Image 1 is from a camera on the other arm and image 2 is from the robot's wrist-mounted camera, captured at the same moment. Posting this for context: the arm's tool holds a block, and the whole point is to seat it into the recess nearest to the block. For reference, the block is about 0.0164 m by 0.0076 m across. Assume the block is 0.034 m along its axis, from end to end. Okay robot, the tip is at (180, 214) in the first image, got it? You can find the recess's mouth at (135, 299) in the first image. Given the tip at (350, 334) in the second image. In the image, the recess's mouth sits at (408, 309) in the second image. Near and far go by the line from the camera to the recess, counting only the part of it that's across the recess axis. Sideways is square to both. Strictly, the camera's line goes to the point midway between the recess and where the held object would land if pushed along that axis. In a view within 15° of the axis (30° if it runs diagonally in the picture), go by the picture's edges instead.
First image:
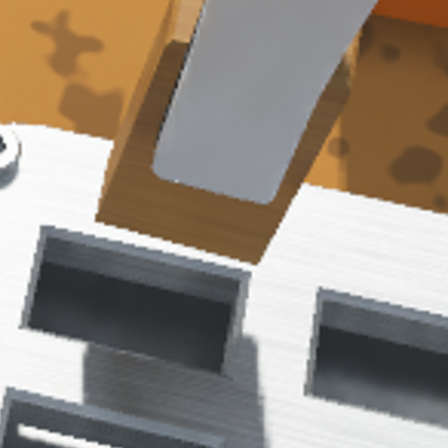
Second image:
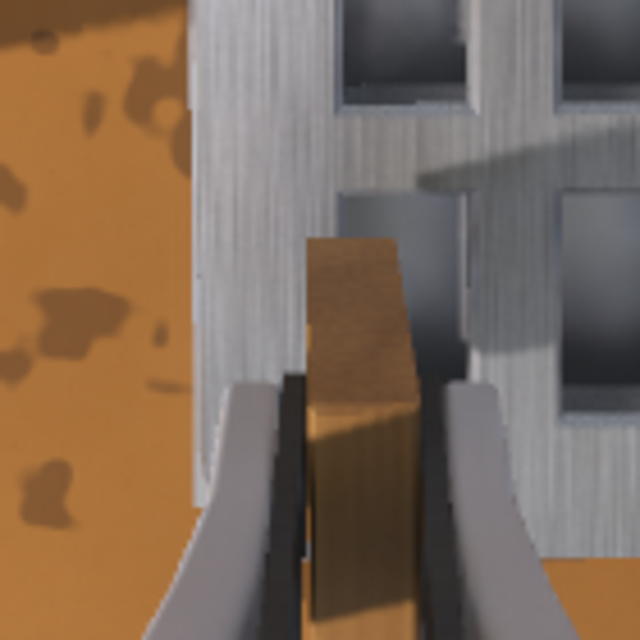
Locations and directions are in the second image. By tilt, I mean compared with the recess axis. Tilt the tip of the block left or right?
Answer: Right

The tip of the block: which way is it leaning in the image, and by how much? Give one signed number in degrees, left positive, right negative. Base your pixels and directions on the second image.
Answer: 2°

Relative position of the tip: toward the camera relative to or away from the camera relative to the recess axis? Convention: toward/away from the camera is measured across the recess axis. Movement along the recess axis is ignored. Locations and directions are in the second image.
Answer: Toward

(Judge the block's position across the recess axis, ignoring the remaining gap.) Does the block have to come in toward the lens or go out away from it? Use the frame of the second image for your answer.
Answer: out

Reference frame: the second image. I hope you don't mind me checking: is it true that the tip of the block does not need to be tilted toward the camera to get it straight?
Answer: No

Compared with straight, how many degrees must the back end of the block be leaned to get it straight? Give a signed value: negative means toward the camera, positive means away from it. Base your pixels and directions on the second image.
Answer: +4°

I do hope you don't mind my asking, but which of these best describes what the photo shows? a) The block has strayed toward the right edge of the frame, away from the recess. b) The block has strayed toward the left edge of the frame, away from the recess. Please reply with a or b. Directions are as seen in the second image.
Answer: b

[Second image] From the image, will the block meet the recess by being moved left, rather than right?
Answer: No

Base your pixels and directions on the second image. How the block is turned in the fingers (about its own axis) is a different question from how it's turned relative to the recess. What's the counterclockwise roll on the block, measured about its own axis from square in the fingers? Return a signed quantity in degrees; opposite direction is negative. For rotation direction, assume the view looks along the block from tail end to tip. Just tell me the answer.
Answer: 0

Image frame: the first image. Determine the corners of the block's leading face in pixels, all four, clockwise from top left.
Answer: (110, 167), (261, 207), (252, 262), (98, 221)

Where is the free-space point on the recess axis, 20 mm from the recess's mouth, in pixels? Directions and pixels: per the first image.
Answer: (165, 196)

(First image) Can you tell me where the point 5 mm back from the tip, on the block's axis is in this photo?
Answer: (191, 190)

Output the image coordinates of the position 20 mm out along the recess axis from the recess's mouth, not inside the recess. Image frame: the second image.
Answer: (414, 421)

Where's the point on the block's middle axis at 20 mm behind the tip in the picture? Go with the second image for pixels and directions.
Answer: (358, 438)

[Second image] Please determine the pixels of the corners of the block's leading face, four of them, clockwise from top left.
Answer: (311, 242), (389, 241), (389, 425), (311, 426)

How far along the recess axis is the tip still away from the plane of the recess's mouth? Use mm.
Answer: 9.7 mm

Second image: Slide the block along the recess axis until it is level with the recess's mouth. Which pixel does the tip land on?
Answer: (351, 284)

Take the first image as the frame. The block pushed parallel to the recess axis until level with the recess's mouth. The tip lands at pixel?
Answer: (165, 263)
